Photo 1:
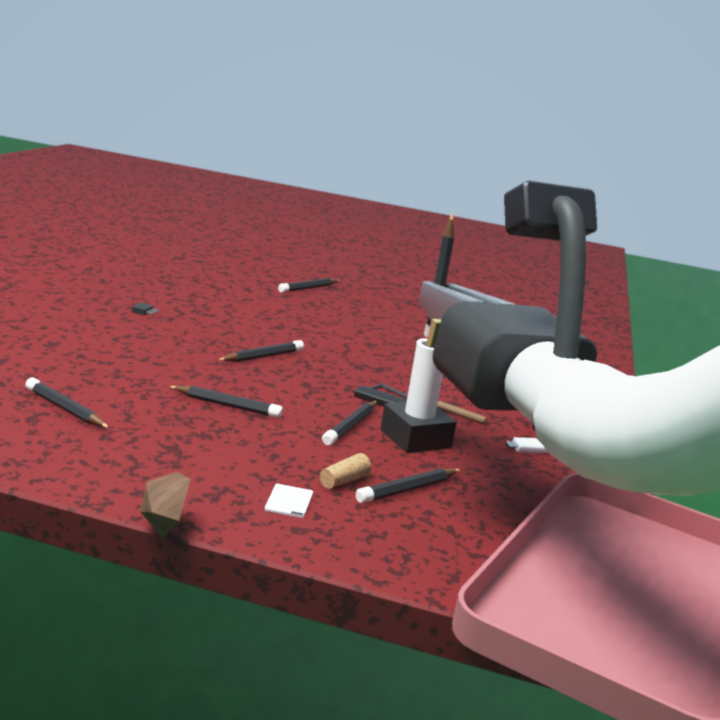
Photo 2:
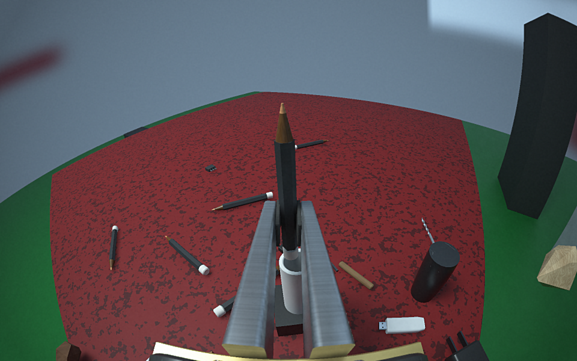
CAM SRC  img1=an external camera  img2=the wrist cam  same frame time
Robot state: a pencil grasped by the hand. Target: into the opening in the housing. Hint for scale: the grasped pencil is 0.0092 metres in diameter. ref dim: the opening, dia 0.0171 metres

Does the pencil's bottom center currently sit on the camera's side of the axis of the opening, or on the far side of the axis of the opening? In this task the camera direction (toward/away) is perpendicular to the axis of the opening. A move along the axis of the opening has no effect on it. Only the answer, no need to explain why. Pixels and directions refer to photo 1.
camera's side
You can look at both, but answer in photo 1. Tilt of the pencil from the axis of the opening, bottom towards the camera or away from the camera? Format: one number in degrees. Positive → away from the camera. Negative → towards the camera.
0
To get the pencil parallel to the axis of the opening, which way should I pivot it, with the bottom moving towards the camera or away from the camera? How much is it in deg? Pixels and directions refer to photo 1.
0°
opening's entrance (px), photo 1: (432, 344)
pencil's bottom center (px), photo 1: (430, 336)
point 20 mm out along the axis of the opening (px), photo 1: (437, 317)
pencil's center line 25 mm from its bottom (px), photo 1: (436, 303)
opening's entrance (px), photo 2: (296, 260)
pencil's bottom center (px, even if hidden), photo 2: (290, 255)
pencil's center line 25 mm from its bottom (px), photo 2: (289, 225)
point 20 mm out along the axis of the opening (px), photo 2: (295, 238)
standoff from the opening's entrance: 5.9 mm
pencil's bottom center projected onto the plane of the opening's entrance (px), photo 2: (291, 261)
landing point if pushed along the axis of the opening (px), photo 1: (428, 344)
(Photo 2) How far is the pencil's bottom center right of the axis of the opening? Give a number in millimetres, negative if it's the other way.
-3.4
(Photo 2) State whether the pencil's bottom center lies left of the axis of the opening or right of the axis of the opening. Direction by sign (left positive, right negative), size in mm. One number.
3.4
